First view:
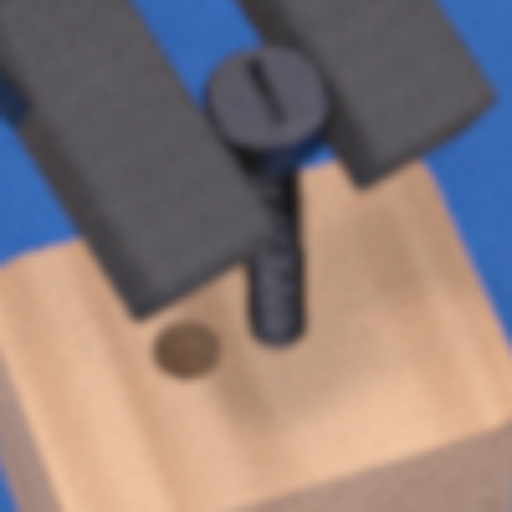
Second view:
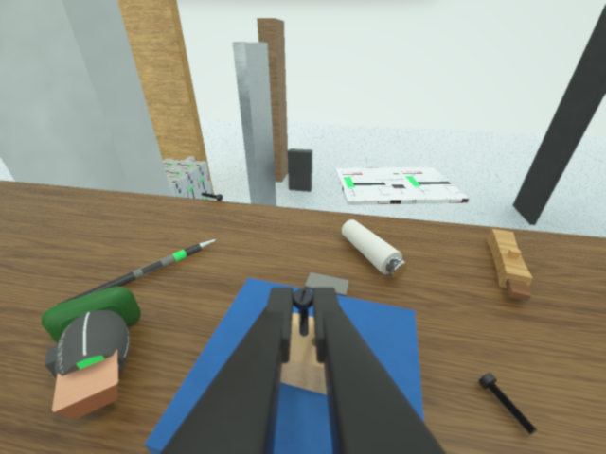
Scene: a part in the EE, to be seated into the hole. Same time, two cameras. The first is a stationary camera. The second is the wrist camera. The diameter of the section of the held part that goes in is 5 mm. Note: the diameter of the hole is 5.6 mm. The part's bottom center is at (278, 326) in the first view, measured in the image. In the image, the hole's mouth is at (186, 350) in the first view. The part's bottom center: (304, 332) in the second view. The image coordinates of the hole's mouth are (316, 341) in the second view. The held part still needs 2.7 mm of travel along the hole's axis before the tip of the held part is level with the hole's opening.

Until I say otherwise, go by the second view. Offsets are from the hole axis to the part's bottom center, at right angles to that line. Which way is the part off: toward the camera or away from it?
Away from the camera, 3.4 mm.
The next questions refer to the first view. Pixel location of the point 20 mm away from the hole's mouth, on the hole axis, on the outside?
(183, 217)
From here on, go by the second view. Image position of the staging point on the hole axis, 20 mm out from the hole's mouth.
(317, 316)
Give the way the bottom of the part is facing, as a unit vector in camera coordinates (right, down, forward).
[0.02, 0.79, 0.62]
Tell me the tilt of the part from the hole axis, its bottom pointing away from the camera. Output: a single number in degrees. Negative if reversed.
5
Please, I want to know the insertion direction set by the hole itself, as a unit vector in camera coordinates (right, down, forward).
[0.00, 0.84, 0.54]
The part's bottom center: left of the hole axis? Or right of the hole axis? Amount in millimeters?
left, 6.5 mm
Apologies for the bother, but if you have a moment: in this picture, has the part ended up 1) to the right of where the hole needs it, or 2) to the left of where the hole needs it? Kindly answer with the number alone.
2
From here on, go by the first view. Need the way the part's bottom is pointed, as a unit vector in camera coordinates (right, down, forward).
[0.08, 0.62, 0.78]
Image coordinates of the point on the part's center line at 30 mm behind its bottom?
(265, 92)
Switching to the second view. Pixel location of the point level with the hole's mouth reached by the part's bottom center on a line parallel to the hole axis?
(304, 335)
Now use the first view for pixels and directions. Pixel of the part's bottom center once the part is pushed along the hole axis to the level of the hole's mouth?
(278, 343)
